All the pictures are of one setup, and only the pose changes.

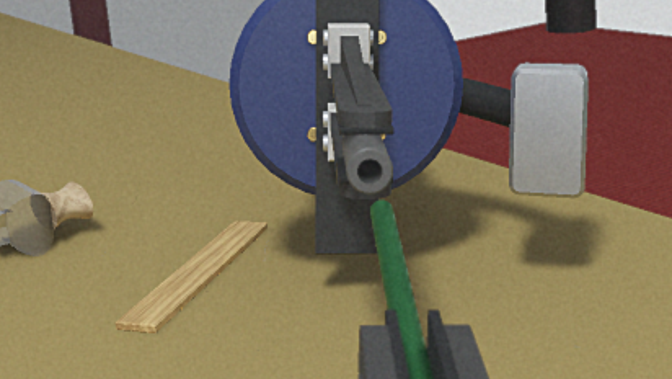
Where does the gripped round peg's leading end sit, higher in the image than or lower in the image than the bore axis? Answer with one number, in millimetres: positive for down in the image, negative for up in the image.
+3.4

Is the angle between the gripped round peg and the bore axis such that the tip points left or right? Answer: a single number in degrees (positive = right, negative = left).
-1

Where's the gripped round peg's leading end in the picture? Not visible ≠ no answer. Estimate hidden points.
(381, 210)

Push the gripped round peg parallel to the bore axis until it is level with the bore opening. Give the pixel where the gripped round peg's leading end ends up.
(375, 188)

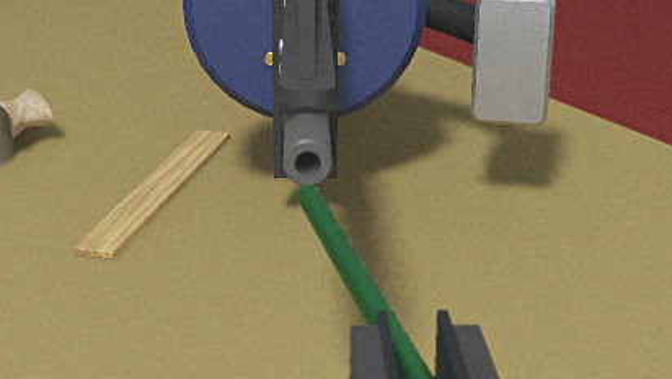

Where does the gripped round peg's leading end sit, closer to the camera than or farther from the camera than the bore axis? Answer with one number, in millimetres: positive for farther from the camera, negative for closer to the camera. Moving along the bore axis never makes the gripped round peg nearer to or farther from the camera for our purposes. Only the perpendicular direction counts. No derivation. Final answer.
+1.2

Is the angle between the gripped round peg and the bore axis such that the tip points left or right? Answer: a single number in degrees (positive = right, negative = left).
-15

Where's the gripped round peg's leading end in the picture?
(307, 194)

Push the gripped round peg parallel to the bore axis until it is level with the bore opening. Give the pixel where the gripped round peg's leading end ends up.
(306, 169)

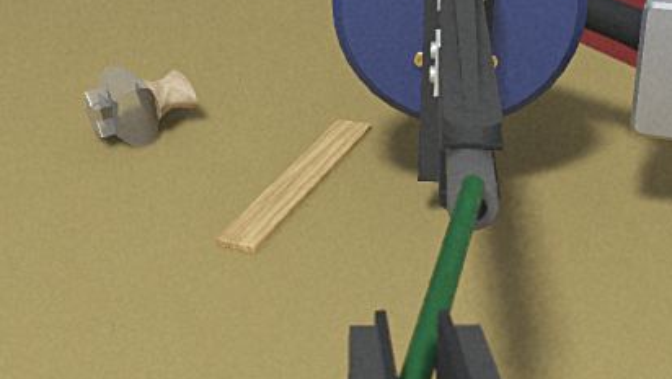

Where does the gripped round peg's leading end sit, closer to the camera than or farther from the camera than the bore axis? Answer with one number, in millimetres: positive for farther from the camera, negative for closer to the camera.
-5.3

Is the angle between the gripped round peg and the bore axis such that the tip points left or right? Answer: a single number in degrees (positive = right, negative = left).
+10

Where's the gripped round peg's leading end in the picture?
(473, 184)

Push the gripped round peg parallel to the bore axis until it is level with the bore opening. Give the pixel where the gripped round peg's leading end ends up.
(473, 180)

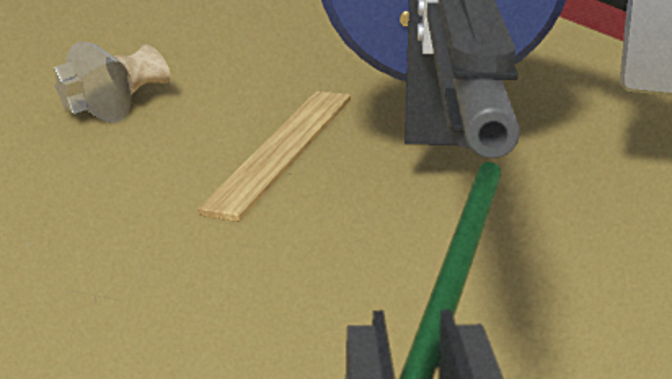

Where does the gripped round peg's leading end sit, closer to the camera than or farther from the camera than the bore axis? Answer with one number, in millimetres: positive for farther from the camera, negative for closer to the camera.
+6.2

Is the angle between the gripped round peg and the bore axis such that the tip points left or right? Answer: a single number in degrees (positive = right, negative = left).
+17

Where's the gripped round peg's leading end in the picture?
(490, 171)

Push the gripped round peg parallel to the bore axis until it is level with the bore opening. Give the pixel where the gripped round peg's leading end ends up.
(489, 169)

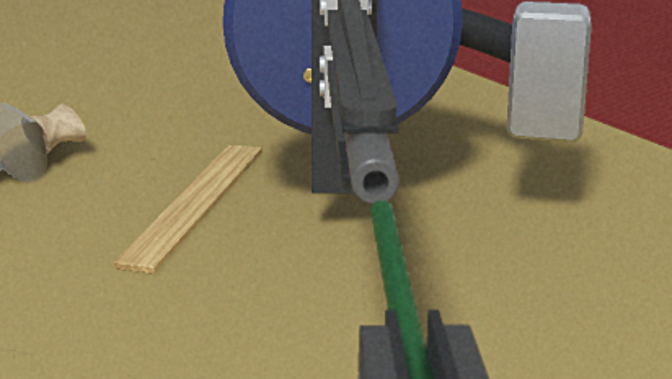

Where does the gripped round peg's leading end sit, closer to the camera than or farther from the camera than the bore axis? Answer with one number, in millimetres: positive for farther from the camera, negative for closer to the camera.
0.0

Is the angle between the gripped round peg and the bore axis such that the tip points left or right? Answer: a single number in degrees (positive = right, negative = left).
0

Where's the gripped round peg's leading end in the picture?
(381, 210)

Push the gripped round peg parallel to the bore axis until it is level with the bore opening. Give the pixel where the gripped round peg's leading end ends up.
(375, 182)

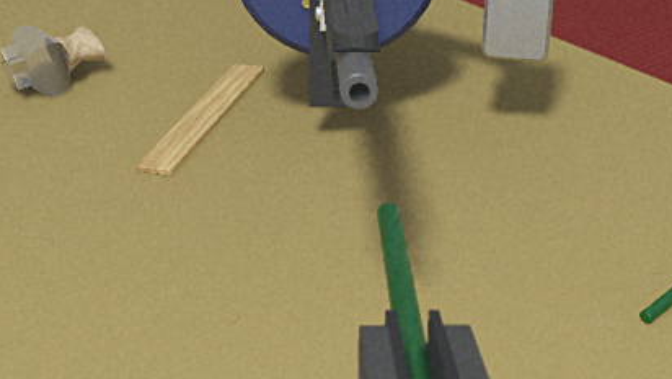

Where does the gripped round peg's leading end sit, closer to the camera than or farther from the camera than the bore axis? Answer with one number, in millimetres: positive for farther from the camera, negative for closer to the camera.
+1.1

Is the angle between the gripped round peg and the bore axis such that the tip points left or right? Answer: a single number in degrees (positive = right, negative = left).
0

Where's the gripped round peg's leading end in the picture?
(388, 212)

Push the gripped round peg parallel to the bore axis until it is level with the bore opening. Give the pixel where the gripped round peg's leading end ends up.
(366, 95)

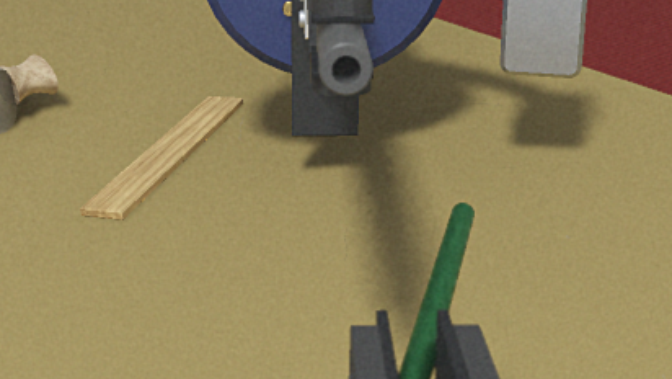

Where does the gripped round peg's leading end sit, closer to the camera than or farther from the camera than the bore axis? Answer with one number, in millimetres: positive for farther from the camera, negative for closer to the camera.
+31.3

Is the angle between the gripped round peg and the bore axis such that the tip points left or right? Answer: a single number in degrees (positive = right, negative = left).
+15

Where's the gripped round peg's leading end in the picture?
(463, 212)

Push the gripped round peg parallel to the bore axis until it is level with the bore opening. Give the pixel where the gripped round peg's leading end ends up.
(462, 211)

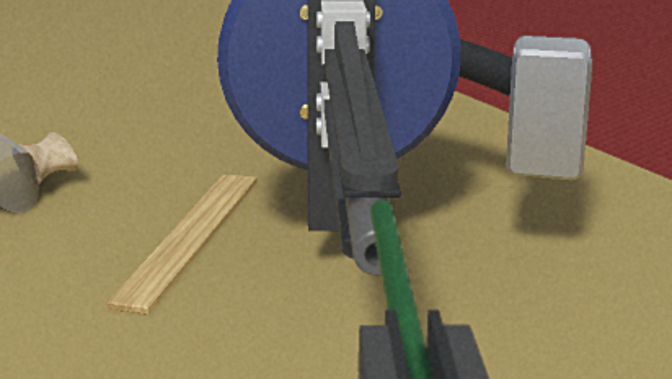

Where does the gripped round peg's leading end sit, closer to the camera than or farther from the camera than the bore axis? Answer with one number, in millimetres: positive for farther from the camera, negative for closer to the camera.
-10.7

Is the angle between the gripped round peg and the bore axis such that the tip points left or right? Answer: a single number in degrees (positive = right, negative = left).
0

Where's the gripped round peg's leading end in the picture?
(381, 210)

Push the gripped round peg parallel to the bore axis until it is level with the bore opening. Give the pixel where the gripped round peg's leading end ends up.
(379, 199)
